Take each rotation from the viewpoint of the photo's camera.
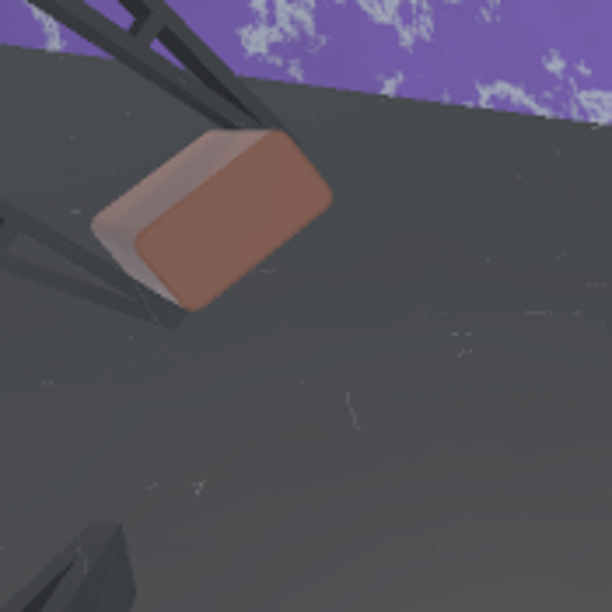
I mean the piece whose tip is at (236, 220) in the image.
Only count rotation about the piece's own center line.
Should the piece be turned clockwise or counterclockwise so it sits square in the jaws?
Counterclockwise
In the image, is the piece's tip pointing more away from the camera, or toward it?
Toward
